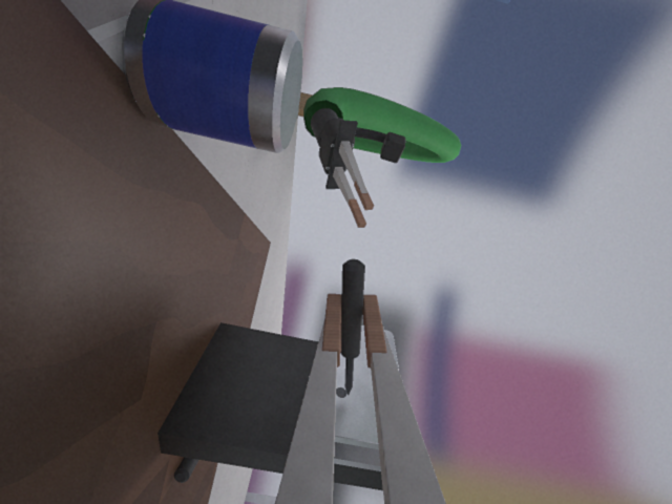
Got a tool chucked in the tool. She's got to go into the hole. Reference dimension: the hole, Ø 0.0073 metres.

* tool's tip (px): [348, 394]
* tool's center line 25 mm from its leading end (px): [349, 363]
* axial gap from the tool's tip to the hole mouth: 5 mm
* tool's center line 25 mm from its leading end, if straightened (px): [358, 367]
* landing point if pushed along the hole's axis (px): [346, 399]

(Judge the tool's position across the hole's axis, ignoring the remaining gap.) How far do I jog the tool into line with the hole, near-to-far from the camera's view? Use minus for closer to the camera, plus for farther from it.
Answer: +3 mm

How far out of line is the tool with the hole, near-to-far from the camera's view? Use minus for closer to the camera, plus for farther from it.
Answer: -3 mm

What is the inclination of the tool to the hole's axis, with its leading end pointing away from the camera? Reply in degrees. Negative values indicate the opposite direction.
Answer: -1

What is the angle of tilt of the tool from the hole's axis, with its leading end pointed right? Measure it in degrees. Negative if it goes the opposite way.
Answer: 12

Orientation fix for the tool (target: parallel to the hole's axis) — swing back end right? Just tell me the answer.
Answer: yes
